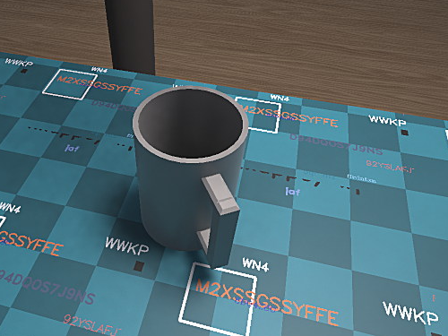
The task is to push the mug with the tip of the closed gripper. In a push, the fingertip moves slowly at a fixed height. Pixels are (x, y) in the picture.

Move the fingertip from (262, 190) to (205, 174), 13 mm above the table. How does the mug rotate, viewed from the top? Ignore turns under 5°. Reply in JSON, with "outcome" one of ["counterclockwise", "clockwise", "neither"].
{"outcome": "counterclockwise"}
